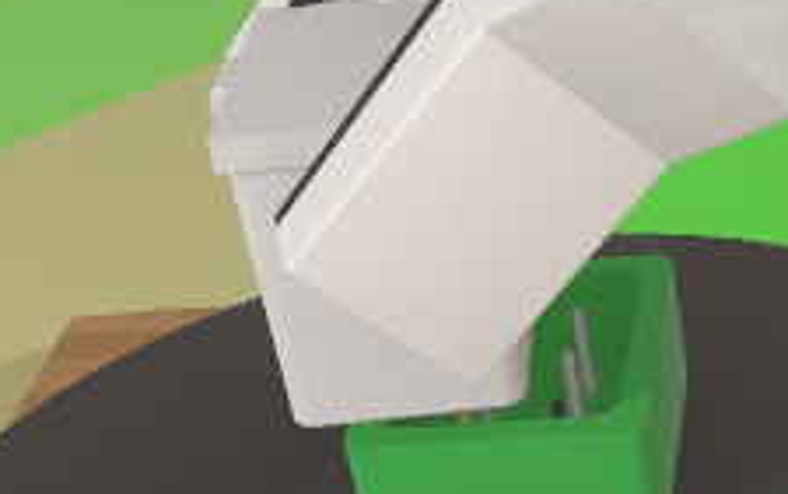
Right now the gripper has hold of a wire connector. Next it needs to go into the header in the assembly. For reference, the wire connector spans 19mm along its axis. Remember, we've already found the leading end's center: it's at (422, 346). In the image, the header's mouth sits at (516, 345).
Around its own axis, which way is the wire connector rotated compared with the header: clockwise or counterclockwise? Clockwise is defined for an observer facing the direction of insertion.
Counterclockwise
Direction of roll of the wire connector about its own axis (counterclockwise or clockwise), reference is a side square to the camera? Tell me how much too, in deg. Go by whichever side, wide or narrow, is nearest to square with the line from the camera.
10° clockwise
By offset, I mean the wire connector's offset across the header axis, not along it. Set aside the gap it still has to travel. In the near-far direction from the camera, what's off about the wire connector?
It's too far from the camera.
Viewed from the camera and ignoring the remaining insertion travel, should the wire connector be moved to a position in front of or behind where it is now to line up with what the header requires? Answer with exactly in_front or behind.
in_front
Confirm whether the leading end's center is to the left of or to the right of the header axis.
Left
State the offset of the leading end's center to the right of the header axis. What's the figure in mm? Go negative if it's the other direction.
-6
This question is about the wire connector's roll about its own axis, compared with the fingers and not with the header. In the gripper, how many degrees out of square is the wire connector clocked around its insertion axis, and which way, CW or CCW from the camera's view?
14° CW
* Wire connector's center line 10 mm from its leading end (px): (390, 202)
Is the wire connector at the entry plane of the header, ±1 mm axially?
Yes
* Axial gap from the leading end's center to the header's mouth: 0 mm
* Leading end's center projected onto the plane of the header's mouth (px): (422, 348)
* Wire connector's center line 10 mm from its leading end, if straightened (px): (390, 202)
